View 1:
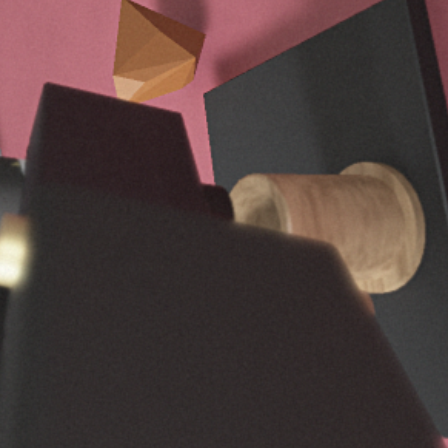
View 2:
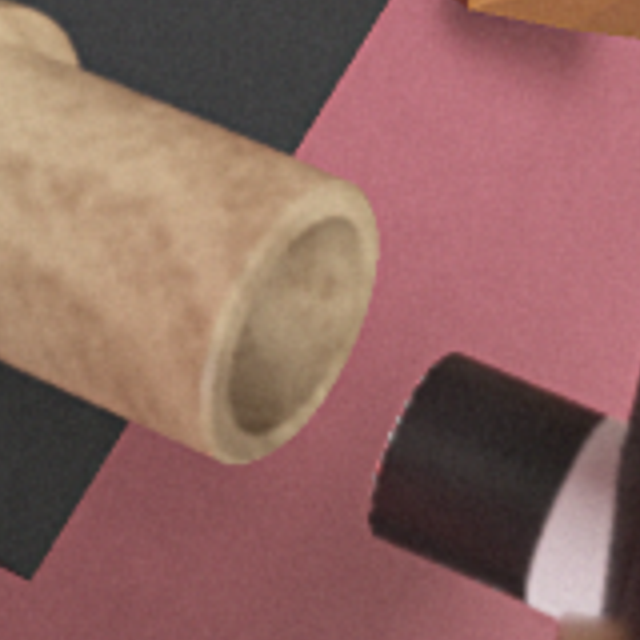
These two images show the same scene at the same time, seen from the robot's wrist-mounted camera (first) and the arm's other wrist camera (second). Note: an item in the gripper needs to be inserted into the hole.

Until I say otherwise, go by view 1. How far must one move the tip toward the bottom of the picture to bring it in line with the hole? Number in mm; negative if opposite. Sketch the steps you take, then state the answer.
Tip at x=216, y=222, hole at x=253, y=229
Gap along the axis ≈ 8.6 mm
Pushed straight in, it lands at x=266, y=222
Its miss has a component of 7.0 px toward the top of the picture
Scale that way ≈ 6.99 px/mm
Offset = 7.0 / 6.99 = 1.0 mm
So: 1.0
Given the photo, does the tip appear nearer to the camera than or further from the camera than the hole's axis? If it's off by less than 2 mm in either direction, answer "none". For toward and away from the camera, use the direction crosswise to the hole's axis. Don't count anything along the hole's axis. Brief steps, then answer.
View 1: tip at x=216, y=222, hole at x=253, y=229
View 2: tip at x=411, y=441, hole at x=298, y=325
Let g be the gap along the axis, d the offset away from view 1's camera, and s the offset downward in view 1
s ≈ -1.0 mm
In view 1 it looks 5.1 mm out along the axis: 0.8 g + 0.6 d = 5.1
In view 2 it looks 3.1 mm across the axis (down is positive): -0.92 d - 0.39 s = 3.1
Solving: g = 8.6 mm, d = -2.9 mm
So: nearer
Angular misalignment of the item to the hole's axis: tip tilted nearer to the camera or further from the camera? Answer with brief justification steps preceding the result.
Tip at x=216, y=222
30 mm back along its center line: x=13, y=199
If it were straight, that would be at x=16, y=226
The difference has a component of 5.2 px further from the camera
At about 2.96 px/mm, that's 5.2 / 2.96 = 1.8 mm
Its rear end leans asin(1.8 / 30) = 3° that way, so its tip points nearer to the camera
So: nearer
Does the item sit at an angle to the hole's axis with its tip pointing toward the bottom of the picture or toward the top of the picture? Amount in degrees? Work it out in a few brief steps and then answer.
Tip at x=216, y=222
30 mm back along its center line: x=13, y=199
If it were straight, that would be at x=16, y=226
The difference has a component of 27.4 px toward the top of the picture
At about 8.01 px/mm, that's 27.4 / 8.01 = 3.4 mm
Its rear end leans asin(3.4 / 30) = 7° that way, so its tip points toward the bottom of the picture
So: down, 7 degrees
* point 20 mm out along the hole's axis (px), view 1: x=135, y=231
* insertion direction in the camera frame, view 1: [0.90, 0.05, 0.43]
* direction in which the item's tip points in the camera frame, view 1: [0.92, 0.15, 0.36]
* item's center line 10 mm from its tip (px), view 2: x=586, y=517
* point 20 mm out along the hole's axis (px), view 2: x=630, y=471
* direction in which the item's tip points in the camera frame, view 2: [-0.92, -0.38, 0.13]
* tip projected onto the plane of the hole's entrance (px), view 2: x=271, y=379
